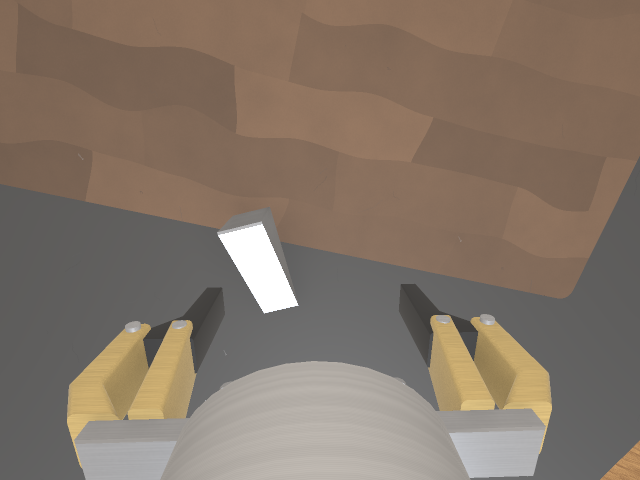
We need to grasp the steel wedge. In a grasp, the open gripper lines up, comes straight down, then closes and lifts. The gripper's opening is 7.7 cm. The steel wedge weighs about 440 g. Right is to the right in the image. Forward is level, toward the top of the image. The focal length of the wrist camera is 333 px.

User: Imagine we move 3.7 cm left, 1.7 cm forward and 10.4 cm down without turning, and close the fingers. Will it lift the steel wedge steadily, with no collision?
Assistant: Yes.

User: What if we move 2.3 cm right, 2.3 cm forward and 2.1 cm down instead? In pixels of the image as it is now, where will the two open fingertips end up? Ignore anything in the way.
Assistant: (278, 237) and (439, 235)

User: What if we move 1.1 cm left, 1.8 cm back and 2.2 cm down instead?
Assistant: (216, 312) and (365, 309)

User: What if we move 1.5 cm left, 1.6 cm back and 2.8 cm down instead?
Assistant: (211, 303) and (356, 300)

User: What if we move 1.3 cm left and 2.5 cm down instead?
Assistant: (210, 277) and (361, 275)

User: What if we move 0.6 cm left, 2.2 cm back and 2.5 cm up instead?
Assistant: (197, 383) and (396, 378)

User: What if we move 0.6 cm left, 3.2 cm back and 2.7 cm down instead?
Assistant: (230, 330) and (372, 327)

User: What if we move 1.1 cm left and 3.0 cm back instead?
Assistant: (204, 359) and (370, 355)

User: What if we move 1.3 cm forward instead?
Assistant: (221, 274) and (401, 271)
